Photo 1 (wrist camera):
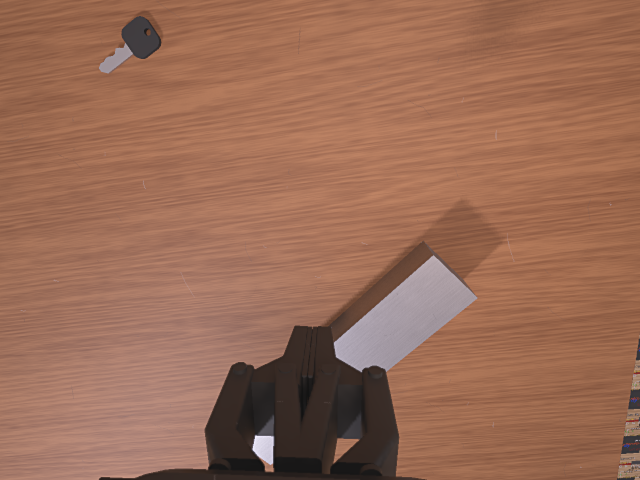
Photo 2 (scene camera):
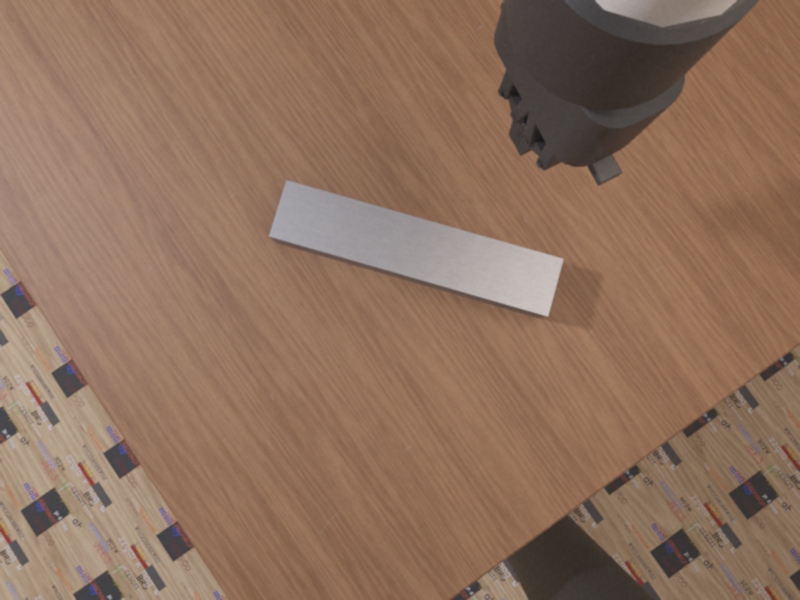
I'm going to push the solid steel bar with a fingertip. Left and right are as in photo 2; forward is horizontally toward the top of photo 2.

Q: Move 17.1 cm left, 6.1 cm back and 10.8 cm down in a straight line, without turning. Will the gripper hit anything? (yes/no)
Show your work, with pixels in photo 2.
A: Path of the gripper's tip: [531, 136] to [274, 267]
Height above the table: 11.5 cm to 0.6 cm
After 16.9 cm, a finger hits the solid steel bar at [310, 248].
Answer: yes
